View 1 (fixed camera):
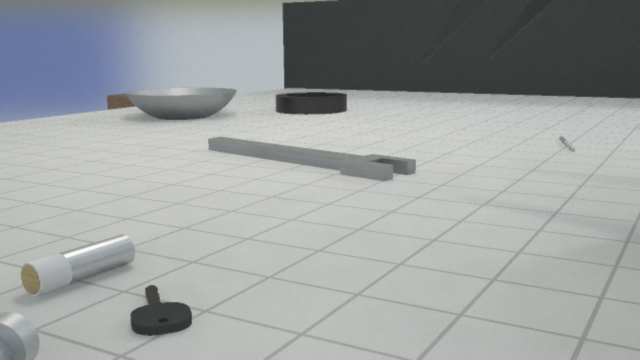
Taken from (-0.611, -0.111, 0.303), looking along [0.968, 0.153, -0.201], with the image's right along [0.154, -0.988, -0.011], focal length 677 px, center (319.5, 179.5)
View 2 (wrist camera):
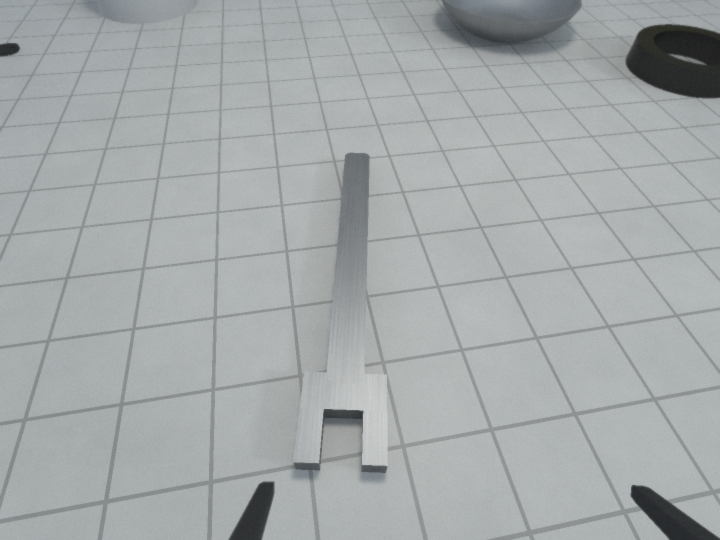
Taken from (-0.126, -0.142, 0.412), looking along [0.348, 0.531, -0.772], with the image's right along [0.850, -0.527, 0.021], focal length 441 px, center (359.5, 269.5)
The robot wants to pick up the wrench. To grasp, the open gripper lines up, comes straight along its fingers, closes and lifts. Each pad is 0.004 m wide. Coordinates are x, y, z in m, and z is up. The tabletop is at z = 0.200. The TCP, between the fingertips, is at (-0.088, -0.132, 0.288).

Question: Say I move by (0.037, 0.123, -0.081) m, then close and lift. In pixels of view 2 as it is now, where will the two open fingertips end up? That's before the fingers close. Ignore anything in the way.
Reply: (262, 289) and (422, 292)

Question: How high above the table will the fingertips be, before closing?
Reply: 0.007 m

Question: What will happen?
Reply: It's held firmly, and lifts cleanly.

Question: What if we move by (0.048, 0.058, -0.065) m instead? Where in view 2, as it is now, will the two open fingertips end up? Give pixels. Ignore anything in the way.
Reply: (331, 353) and (524, 356)

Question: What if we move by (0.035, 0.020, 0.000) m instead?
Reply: (350, 365) and (648, 369)
